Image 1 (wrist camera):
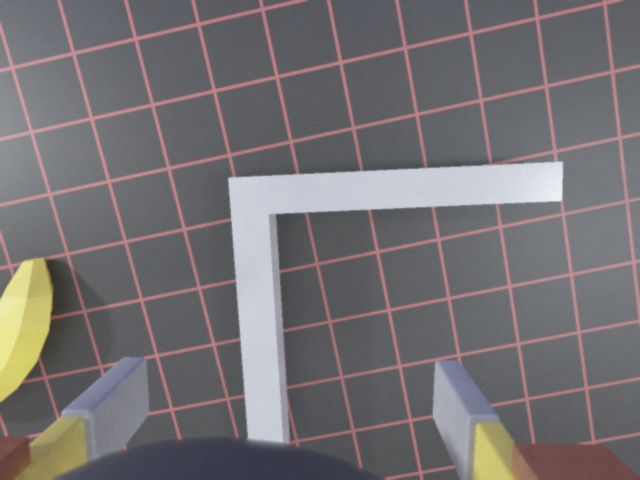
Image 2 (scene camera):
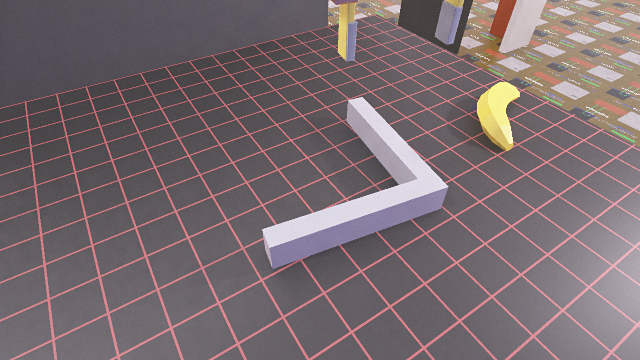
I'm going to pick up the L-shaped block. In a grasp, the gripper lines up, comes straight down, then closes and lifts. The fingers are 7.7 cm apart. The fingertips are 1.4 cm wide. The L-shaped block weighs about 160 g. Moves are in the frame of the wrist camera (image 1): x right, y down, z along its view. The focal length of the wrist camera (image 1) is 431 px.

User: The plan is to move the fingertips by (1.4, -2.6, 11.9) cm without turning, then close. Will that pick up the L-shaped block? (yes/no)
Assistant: no

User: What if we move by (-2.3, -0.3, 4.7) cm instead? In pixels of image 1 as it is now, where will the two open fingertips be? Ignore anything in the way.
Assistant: (137, 335) and (339, 337)

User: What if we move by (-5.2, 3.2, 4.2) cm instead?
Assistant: (55, 433) and (262, 436)

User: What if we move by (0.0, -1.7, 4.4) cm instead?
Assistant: (196, 301) and (403, 303)

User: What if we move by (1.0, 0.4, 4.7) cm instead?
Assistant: (223, 354) and (426, 356)
